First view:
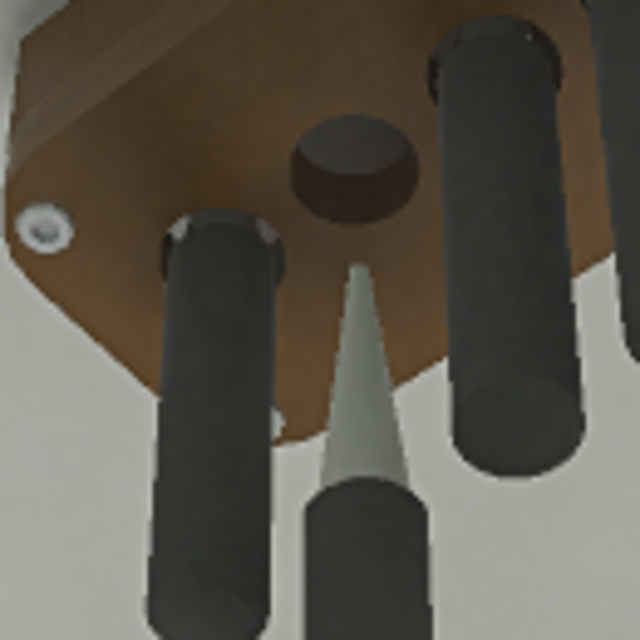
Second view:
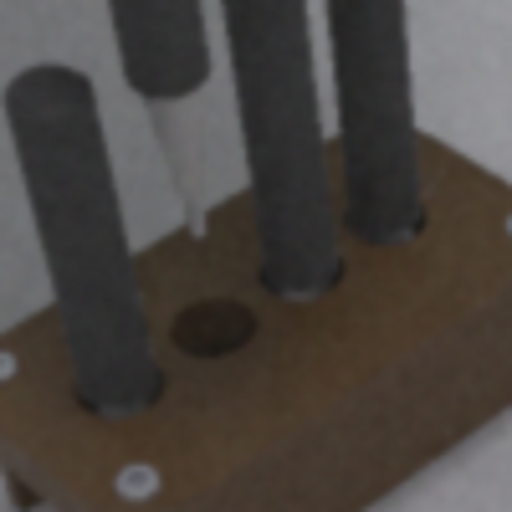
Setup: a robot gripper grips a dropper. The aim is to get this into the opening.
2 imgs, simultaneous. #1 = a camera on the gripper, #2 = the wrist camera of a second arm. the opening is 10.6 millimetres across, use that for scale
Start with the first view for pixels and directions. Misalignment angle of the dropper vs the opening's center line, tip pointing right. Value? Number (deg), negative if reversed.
-1

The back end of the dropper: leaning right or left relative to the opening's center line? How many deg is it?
1 degree right

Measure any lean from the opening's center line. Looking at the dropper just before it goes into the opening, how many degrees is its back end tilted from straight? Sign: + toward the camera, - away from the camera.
-7°

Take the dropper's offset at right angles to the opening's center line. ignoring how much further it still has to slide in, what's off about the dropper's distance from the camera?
it's too close

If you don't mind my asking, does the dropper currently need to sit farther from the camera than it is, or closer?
farther
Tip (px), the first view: [359, 271]
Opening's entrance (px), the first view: [354, 171]
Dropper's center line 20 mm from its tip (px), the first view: [364, 474]
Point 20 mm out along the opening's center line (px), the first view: [355, 334]
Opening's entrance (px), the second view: [213, 327]
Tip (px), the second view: [198, 232]
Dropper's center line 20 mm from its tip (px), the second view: [173, 99]
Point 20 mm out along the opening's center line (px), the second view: [187, 193]
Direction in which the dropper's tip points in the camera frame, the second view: [-0.03, 0.52, 0.85]
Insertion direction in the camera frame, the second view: [0.00, 0.62, 0.78]
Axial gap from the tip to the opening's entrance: 13.7 mm
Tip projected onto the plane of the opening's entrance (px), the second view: [216, 322]
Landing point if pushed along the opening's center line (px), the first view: [358, 161]

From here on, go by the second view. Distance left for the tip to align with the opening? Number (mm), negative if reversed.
0.4

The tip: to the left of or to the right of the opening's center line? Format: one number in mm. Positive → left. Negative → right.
-0.4
